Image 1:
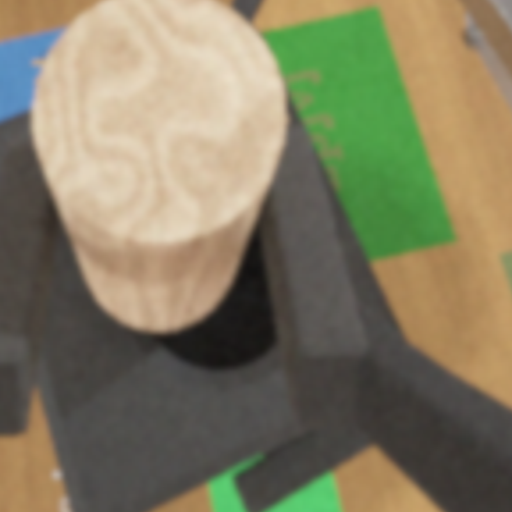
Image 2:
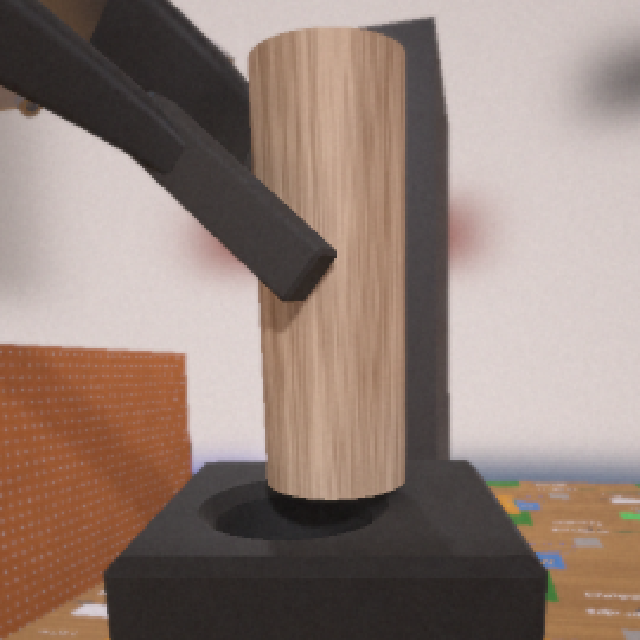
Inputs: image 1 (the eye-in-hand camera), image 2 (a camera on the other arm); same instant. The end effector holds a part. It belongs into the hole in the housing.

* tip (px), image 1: (159, 240)
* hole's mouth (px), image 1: (217, 270)
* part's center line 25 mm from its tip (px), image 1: (159, 191)
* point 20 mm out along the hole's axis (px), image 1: (226, 237)
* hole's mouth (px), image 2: (293, 504)
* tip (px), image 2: (336, 477)
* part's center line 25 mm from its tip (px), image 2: (332, 293)
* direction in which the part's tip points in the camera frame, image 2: [0.02, 0.98, 0.20]
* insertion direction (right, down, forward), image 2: [0.02, 0.98, 0.20]
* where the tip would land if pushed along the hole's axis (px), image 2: (336, 491)
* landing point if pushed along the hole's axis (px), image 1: (159, 243)

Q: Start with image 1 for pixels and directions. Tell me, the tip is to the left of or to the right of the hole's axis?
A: left

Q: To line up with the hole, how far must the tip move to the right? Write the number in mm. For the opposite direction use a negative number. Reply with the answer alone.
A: 7.2
